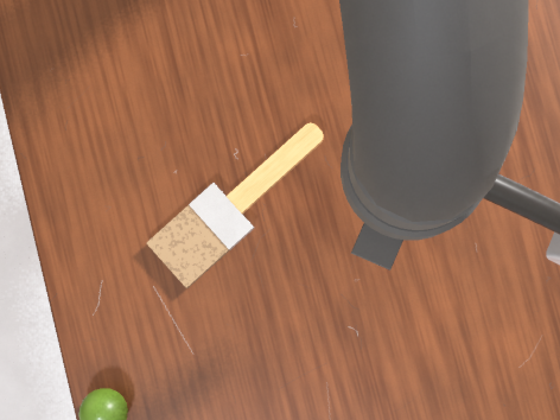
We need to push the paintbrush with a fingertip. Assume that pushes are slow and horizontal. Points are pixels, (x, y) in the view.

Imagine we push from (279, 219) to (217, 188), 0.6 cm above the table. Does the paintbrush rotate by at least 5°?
Yes.
